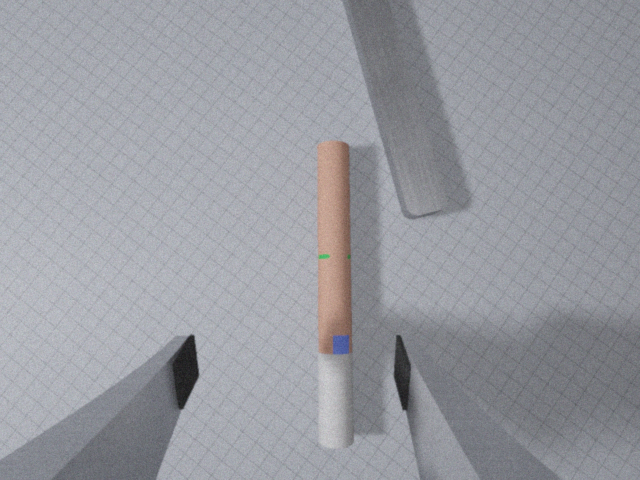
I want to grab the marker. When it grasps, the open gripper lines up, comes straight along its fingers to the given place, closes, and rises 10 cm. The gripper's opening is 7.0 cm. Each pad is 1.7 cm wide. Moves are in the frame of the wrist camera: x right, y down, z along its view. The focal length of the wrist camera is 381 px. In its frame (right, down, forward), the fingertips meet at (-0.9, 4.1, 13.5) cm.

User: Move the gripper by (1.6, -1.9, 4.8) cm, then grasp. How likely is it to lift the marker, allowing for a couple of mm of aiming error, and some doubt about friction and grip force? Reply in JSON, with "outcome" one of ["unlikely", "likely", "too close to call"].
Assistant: {"outcome": "likely"}
